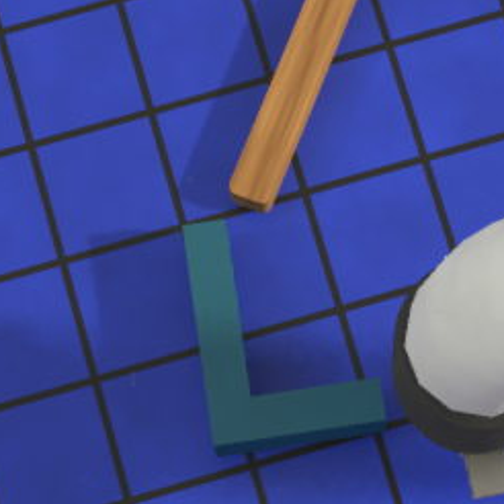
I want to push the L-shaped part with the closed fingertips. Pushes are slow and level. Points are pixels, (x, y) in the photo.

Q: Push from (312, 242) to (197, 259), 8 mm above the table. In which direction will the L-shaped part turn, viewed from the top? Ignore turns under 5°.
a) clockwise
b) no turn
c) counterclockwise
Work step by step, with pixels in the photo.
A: In the photo, it goes mostly left.
The center of mass is at (256, 365).
The push's line passes above the center of mass.
Pushing left, above the center of mass, turns it counterclockwise.
Answer: c
